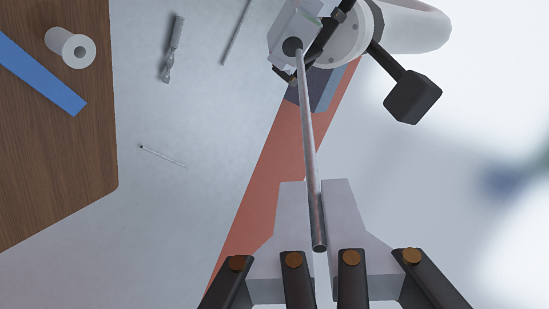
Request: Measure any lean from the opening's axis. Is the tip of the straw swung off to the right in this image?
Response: Yes.
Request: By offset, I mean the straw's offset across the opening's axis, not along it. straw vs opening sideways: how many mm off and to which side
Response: 2.9 mm, right
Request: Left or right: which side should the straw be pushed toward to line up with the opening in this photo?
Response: left
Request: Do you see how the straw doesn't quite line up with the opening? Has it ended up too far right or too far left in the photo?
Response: It's ended up too far right.
